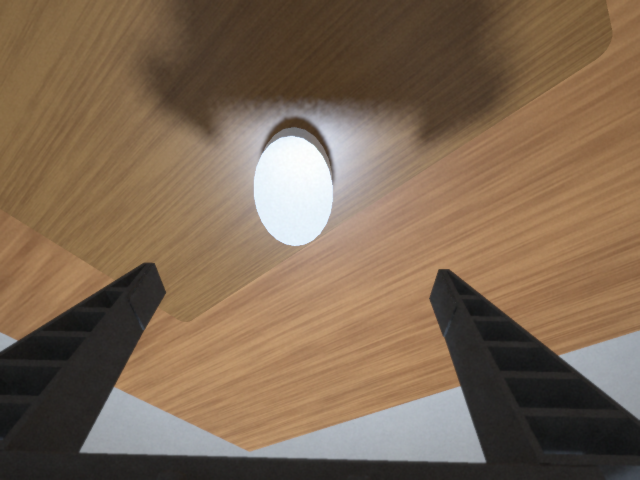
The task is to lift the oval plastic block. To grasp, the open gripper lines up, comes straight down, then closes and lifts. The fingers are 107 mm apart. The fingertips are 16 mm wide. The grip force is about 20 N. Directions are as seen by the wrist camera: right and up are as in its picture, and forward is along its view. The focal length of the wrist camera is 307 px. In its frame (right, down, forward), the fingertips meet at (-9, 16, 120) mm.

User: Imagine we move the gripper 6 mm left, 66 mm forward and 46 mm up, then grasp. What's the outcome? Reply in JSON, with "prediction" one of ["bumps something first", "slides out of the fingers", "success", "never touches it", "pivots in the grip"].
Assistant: {"prediction": "success"}

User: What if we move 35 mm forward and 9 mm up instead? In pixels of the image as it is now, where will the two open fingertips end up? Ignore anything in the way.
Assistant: (196, 251) and (408, 256)

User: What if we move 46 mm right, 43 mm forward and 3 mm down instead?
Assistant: (289, 273) and (490, 277)

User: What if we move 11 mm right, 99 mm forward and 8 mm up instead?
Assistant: (248, 250) and (397, 253)

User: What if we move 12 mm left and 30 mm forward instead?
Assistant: (167, 270) and (385, 275)
